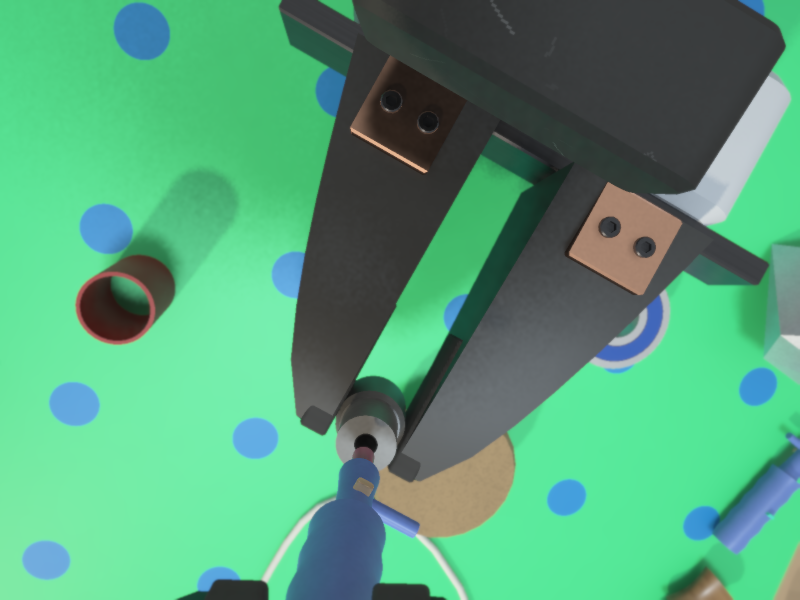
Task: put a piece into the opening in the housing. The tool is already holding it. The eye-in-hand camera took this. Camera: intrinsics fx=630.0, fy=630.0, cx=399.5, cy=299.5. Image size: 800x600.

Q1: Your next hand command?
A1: It's lined up and straight, so push it straight in.
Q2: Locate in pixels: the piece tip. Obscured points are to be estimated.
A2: (363, 456)
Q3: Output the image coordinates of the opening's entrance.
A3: (365, 444)
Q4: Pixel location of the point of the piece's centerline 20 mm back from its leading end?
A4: (352, 506)
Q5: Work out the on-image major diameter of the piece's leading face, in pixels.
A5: 20
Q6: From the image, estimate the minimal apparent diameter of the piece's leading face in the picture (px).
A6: 18
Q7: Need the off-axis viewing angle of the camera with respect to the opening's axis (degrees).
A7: 23
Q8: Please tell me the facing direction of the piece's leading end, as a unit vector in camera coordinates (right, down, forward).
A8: [0.03, -0.17, 0.99]
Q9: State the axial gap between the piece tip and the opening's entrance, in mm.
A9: 5.7
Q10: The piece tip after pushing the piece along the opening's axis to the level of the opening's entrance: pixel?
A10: (366, 444)
